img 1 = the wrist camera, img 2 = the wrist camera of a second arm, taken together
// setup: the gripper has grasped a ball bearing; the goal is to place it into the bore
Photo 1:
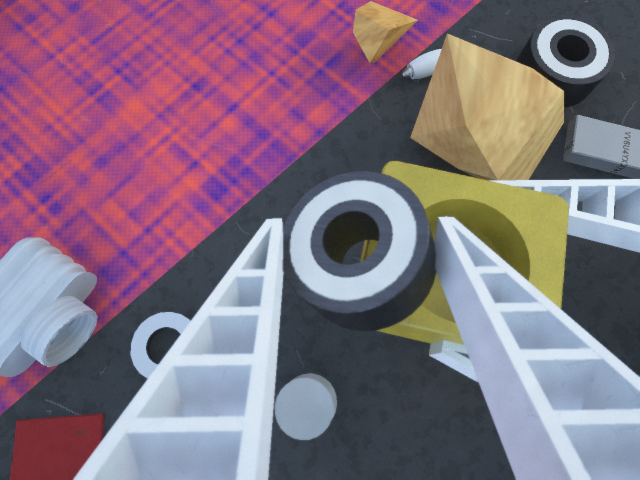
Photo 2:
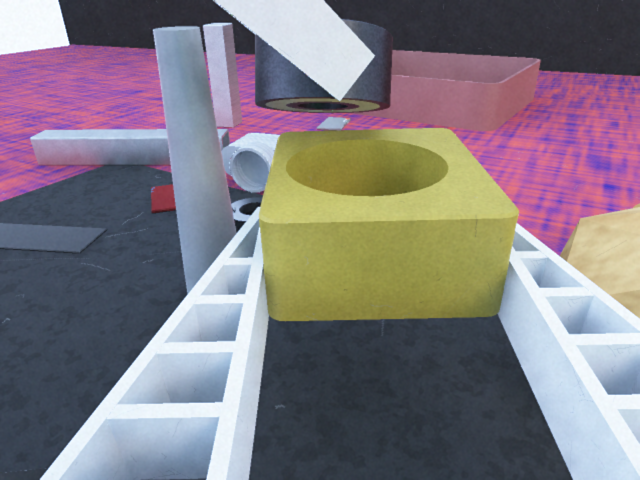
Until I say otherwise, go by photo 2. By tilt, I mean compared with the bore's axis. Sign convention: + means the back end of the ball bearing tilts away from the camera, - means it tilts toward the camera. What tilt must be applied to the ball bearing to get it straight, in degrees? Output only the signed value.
-20

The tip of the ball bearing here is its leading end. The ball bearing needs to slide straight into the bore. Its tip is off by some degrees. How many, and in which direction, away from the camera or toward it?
20 degrees, toward the camera.

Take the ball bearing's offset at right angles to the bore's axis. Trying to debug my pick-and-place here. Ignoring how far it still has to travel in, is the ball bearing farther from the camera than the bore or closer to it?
Farther

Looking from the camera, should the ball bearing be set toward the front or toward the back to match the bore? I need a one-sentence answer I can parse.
It should be set toward the front.
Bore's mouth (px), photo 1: (465, 259)
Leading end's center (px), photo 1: (367, 263)
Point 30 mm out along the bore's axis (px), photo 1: (499, 228)
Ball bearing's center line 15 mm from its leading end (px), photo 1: (354, 244)
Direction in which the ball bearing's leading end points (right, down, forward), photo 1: [0.31, 0.40, 0.86]
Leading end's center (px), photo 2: (322, 106)
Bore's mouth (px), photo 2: (365, 163)
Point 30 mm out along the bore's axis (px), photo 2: (368, 38)
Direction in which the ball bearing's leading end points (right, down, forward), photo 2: [-0.02, 0.99, 0.16]
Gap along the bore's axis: 7.8 mm
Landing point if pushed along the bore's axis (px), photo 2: (323, 131)
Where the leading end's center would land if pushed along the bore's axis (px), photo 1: (364, 269)

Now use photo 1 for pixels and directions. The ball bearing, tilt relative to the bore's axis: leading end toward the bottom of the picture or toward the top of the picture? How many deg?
Down, 7°

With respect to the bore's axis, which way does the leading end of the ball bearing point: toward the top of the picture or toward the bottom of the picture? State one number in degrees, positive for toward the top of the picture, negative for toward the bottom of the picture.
-7

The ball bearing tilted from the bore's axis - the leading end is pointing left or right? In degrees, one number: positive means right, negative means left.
+19

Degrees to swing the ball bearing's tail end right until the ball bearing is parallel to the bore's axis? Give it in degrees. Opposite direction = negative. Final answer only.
+19
